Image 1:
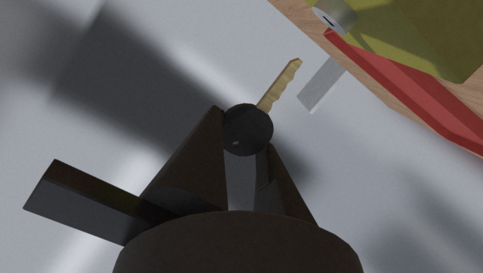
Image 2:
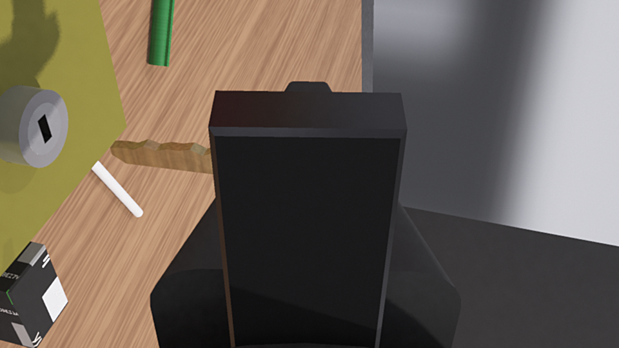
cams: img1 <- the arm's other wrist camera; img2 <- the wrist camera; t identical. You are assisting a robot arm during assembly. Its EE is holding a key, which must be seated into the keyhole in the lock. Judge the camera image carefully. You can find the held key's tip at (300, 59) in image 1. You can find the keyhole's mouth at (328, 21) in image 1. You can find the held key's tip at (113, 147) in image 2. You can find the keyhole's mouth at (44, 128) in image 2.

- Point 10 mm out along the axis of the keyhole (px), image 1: (312, 40)
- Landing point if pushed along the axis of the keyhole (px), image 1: (331, 22)
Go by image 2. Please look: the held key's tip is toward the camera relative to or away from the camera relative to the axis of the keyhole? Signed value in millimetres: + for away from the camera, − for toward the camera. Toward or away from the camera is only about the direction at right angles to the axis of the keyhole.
-1.8
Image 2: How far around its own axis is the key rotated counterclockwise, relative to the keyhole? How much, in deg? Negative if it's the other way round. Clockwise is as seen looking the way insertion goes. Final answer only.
0.0
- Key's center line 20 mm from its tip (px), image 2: (196, 157)
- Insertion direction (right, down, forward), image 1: [0.61, -0.74, -0.27]
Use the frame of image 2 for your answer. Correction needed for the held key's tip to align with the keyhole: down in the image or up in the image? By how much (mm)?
Up, 1.3 mm
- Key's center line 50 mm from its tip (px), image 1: (234, 144)
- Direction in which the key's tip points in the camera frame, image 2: [-0.97, -0.12, 0.22]
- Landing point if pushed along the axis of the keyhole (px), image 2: (39, 133)
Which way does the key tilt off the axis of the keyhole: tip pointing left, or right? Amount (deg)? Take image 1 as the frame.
Left, 1.5 degrees
